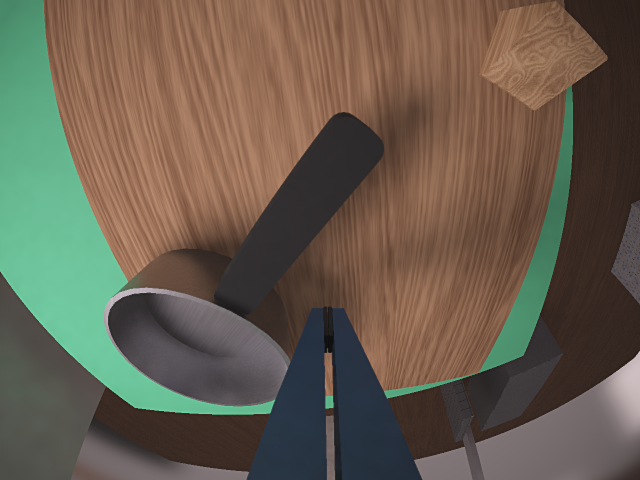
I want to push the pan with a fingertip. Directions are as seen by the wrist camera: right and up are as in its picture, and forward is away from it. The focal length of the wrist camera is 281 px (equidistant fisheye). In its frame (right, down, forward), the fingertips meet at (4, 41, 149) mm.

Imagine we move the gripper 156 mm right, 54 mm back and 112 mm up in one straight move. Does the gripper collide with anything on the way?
No
